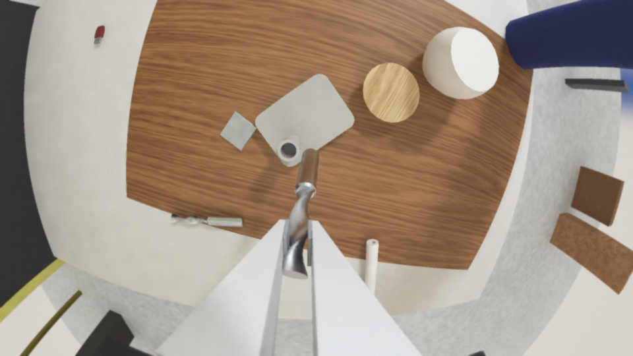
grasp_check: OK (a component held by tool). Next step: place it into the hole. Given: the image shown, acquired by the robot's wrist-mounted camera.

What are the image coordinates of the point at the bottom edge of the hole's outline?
[288, 158]
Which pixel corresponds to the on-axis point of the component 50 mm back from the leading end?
[304, 199]
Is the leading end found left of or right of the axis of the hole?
Right
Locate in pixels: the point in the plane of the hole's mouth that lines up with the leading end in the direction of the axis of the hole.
[310, 150]
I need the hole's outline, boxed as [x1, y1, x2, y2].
[280, 142, 296, 158]
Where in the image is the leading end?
[310, 155]
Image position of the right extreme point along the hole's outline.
[296, 150]
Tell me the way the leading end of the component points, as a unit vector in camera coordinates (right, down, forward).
[0.05, -0.56, 0.83]
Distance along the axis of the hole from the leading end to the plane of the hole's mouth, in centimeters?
Hard to tell from nearly end-on: roughly 1.00 to 3.00 cm. A look from the side would help.
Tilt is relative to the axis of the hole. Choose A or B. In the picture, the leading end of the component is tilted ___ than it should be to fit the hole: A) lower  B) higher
B
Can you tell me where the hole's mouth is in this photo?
[288, 150]
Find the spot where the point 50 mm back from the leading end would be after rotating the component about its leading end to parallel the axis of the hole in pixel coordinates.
[311, 172]
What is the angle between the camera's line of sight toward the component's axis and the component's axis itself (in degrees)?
29°
